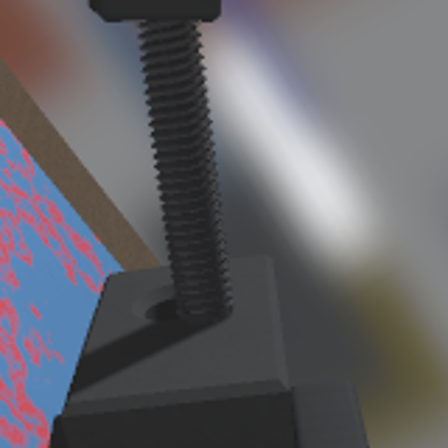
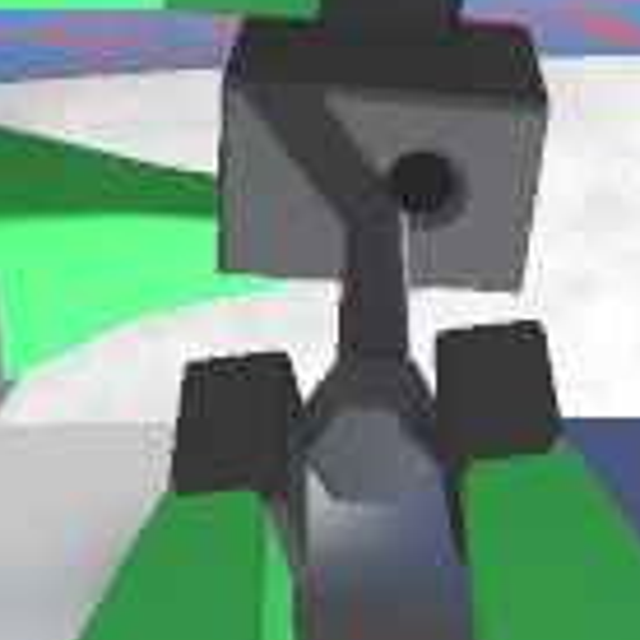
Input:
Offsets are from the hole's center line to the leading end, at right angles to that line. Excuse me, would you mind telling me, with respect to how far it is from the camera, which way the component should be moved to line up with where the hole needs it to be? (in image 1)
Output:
Farther from the camera
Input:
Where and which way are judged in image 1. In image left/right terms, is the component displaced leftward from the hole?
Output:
No
